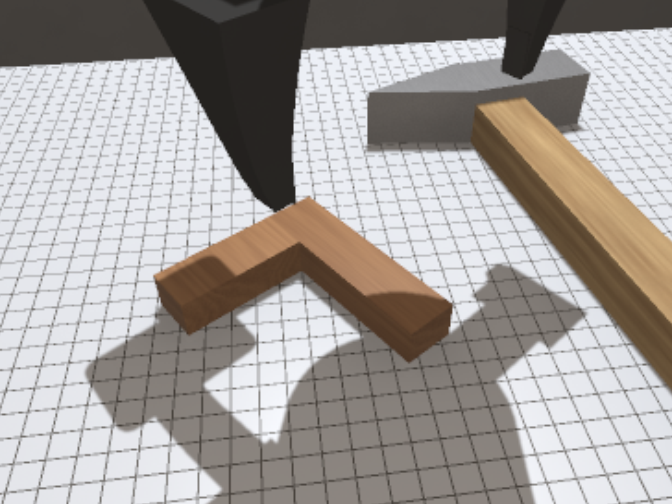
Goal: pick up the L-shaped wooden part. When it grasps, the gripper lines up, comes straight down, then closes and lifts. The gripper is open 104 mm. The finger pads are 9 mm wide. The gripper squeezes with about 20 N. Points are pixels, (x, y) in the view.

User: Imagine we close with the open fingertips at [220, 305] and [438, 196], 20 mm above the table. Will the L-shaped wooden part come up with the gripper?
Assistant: No.
